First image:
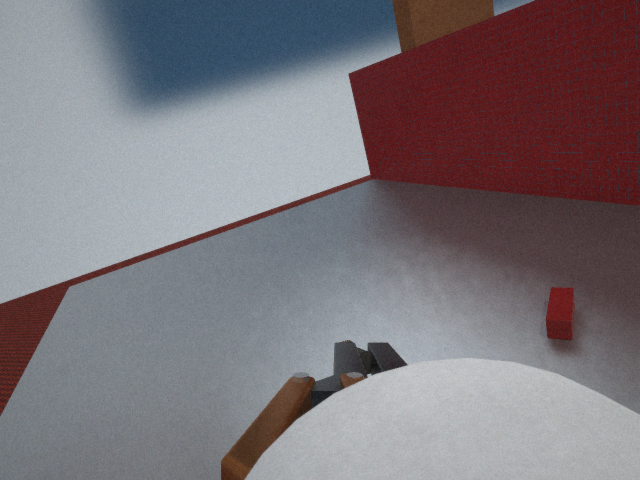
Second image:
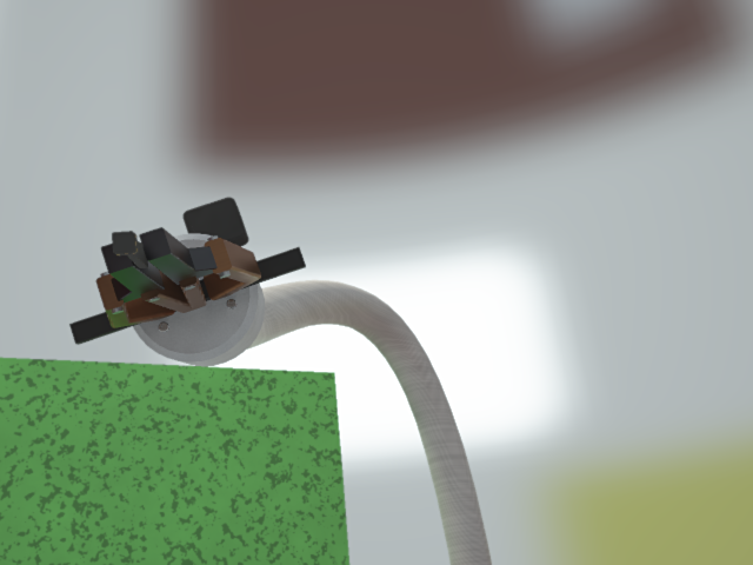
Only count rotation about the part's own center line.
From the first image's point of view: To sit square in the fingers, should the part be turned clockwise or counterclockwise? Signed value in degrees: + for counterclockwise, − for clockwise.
-13.9
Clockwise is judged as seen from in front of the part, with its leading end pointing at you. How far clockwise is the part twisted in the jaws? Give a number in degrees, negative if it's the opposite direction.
+13.9
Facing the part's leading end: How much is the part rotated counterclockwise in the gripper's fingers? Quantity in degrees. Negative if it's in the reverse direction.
-13.9
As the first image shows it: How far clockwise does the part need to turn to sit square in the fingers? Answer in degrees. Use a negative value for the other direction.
+13.9
